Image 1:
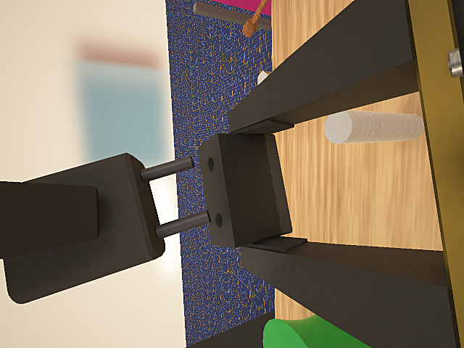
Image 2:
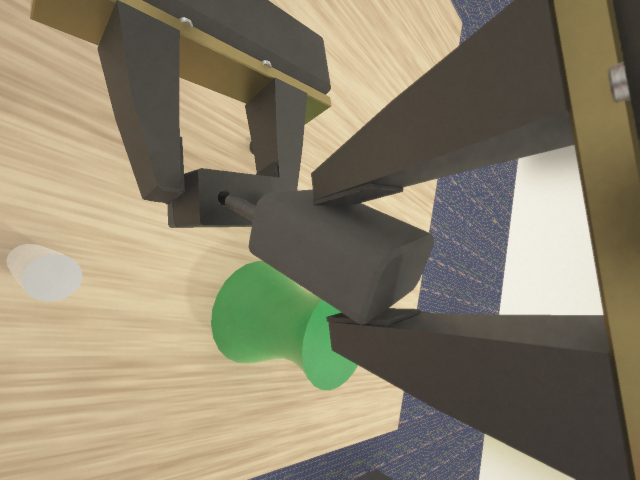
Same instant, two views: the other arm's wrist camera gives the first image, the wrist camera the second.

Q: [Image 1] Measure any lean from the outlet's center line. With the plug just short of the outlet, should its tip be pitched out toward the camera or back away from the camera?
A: Back away from the camera
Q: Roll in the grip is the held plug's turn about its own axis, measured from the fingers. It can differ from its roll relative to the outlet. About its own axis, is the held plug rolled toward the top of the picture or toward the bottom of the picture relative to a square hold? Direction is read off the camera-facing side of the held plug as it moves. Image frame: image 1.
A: Up
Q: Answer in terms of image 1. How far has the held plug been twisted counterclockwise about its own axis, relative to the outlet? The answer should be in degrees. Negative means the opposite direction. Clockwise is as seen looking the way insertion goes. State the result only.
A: +6
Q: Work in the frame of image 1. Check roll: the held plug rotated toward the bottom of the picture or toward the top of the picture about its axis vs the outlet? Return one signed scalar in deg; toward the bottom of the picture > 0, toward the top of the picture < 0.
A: -6
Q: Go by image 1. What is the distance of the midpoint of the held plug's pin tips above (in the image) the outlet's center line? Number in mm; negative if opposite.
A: +1.8
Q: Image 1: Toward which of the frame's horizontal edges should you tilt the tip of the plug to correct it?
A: Toward the bottom edge
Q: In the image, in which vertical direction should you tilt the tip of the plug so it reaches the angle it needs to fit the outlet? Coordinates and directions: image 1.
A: Down
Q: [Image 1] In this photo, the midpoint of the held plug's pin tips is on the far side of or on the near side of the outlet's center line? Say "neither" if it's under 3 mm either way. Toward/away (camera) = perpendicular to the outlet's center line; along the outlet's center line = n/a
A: neither
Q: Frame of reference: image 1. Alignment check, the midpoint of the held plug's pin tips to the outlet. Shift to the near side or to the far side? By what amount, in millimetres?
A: 0.1 mm to the near side
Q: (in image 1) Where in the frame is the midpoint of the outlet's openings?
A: (214, 192)
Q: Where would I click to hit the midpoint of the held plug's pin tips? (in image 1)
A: (201, 188)
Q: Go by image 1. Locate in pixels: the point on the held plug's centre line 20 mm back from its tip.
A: (141, 206)
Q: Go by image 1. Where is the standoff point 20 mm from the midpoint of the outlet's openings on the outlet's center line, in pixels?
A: (153, 199)
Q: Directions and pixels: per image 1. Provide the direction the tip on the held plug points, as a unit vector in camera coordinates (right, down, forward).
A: [0.95, -0.29, 0.12]
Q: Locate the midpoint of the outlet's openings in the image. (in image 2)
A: (250, 199)
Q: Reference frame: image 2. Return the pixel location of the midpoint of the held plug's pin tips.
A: (253, 198)
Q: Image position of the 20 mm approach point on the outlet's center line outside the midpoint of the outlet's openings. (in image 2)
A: (288, 193)
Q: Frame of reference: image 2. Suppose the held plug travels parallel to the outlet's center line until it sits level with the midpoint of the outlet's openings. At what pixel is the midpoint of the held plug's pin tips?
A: (245, 199)
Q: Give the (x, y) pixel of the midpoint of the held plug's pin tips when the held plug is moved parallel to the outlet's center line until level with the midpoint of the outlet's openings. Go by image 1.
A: (213, 186)
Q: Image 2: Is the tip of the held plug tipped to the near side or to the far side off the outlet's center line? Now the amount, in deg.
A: 5° to the near side
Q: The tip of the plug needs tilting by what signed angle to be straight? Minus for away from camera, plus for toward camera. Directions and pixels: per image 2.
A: -5°
